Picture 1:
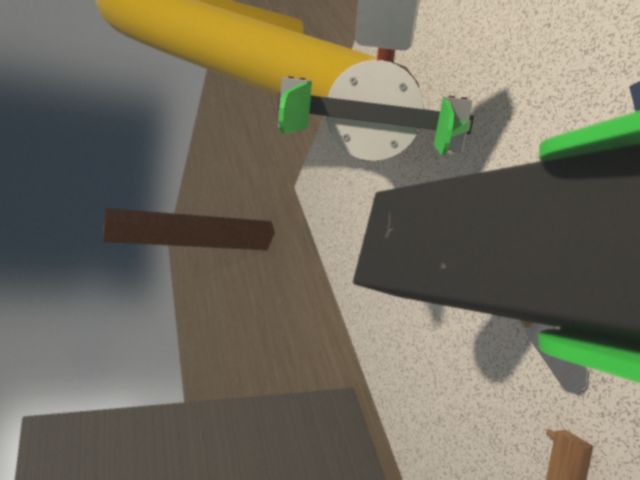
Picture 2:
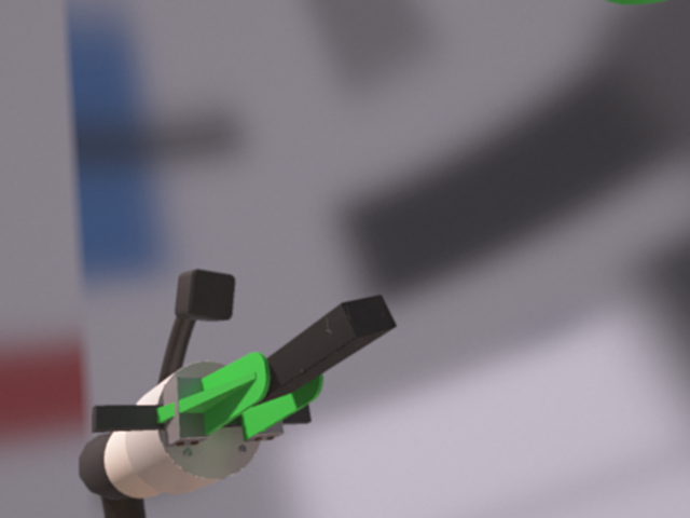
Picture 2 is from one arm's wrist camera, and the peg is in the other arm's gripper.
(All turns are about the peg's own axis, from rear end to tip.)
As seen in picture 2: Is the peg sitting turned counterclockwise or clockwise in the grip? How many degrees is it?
15.8° counterclockwise
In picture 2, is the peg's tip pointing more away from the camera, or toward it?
toward
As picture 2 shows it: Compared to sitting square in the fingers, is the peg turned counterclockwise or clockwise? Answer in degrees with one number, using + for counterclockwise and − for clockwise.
15.8
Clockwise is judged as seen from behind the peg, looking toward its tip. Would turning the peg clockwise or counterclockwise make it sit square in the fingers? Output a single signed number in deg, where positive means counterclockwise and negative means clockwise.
15.8
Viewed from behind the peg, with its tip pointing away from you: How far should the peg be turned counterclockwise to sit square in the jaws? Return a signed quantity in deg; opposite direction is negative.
15.8
